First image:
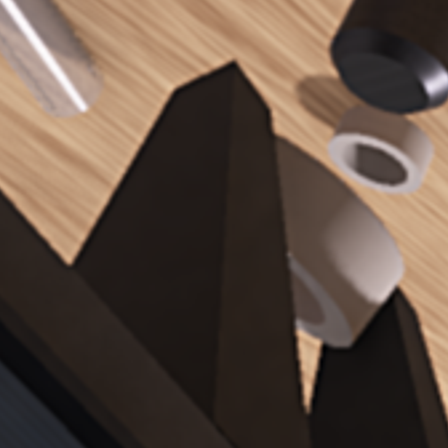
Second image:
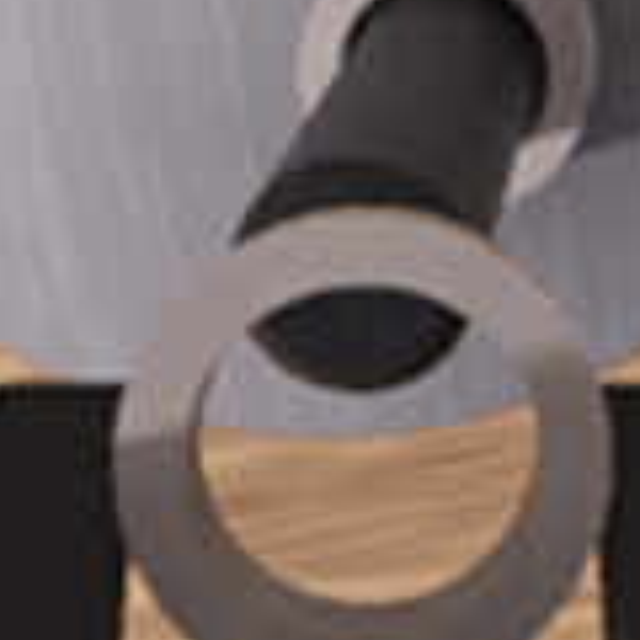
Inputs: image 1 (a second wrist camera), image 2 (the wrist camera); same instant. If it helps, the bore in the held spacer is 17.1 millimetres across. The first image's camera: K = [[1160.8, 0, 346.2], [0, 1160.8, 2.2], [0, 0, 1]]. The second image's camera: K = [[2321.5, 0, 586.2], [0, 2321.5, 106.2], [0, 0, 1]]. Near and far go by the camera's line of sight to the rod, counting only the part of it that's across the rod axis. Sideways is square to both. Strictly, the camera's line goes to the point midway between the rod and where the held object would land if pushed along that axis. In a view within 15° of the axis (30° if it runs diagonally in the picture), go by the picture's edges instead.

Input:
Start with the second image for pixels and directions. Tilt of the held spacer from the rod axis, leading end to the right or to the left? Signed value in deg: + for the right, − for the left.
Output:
-1

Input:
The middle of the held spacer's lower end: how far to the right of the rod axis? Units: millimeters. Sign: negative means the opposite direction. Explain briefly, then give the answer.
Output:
Leading end at (369, 436), rod at (348, 287)
Gap along the axis ≈ 18.3 mm
Pushed straight on, it lands at (412, 314)
Its miss has a component of 68.7 px to the right
Scale that way ≈ 17.02 px/mm
Offset = 68.7 / 17.02 = 4.0 mm
So: 4.0

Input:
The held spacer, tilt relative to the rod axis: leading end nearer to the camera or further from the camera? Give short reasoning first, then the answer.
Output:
If it were straight, the held spacer would be seen about 24° from end-on
It's seen about 9° from end-on
Its back end leans 24 - 9 = 15° nearer to the camera, so its leading end points further from the camera
So: Further
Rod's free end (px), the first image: (383, 84)
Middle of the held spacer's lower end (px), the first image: (310, 201)
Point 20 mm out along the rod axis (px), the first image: (314, 235)
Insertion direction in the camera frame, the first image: [0.37, -0.74, 0.56]
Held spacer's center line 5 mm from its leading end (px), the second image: (366, 451)
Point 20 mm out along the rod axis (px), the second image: (290, 418)
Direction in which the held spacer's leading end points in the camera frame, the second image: [-0.07, -0.01, 1.00]
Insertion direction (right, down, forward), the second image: [0.05, -0.25, 0.97]
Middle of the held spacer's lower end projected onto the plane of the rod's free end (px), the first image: (375, 62)
